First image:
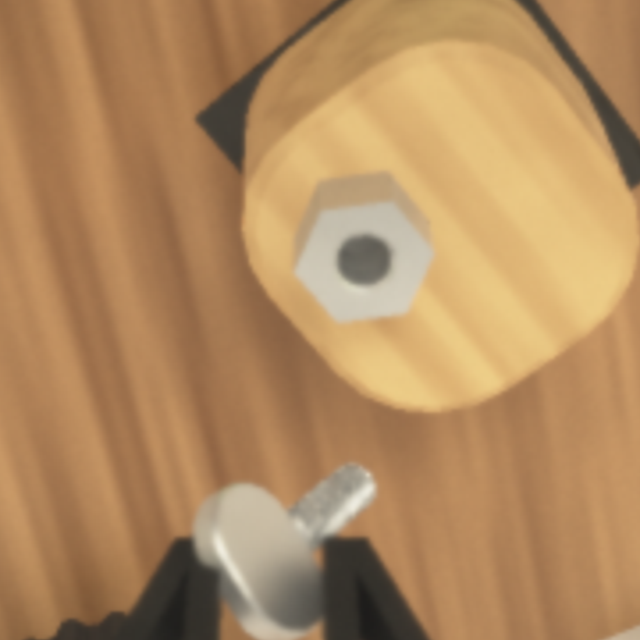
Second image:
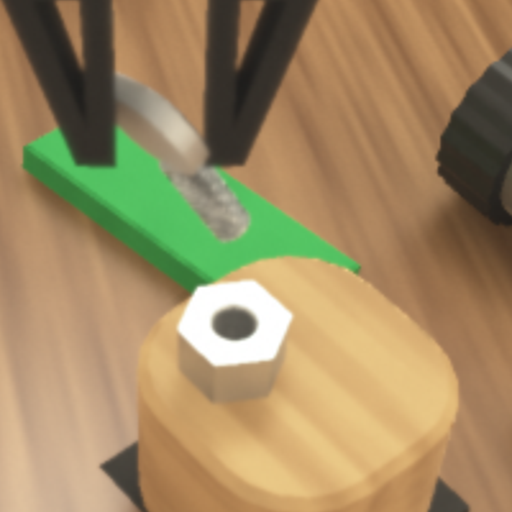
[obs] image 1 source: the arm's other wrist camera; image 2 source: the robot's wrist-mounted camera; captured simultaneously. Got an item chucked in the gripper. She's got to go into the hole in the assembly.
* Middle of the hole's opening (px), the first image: [364, 263]
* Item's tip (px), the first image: [356, 484]
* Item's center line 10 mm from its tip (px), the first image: [295, 535]
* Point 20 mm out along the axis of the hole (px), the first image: [374, 361]
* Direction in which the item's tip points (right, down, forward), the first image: [0.52, -0.41, 0.75]
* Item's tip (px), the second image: [233, 226]
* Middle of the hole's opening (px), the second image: [234, 322]
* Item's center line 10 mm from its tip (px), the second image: [180, 159]
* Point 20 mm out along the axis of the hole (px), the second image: [242, 198]
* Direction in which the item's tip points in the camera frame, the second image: [0.52, 0.51, 0.69]
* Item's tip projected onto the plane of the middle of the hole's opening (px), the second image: [223, 383]
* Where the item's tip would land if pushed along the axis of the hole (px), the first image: [346, 349]

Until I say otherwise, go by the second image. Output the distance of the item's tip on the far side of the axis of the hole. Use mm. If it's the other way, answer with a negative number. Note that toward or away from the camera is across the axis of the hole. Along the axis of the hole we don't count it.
-9

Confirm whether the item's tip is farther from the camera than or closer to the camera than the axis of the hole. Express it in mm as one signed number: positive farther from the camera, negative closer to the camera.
-9

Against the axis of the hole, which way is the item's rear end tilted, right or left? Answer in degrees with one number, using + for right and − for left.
-31

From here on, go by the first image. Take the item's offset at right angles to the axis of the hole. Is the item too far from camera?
Yes

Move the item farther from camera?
No
